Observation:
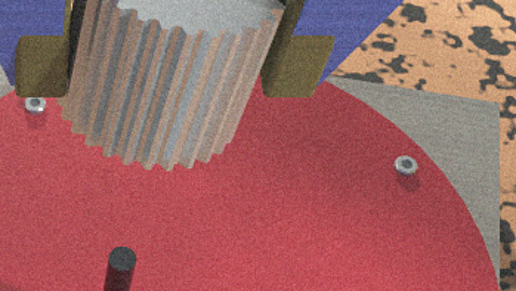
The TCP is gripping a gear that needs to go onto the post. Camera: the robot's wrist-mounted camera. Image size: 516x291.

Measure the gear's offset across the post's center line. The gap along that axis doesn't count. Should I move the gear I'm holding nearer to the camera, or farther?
I should move it nearer.
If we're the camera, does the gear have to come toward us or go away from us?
toward us
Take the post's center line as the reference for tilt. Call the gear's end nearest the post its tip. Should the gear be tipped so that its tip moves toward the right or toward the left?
Its tip should move toward the right.
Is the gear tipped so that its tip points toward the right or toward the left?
Its tip points toward the left.
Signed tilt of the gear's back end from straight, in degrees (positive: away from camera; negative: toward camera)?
+12°
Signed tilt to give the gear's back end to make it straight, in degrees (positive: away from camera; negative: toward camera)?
-12°
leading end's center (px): (146, 105)
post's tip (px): (122, 258)
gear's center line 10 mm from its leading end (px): (163, 48)
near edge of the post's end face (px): (120, 270)
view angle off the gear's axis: 51°
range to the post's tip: 17.4 cm
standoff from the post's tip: 42.7 mm
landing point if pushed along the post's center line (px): (119, 251)
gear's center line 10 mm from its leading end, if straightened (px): (155, 57)
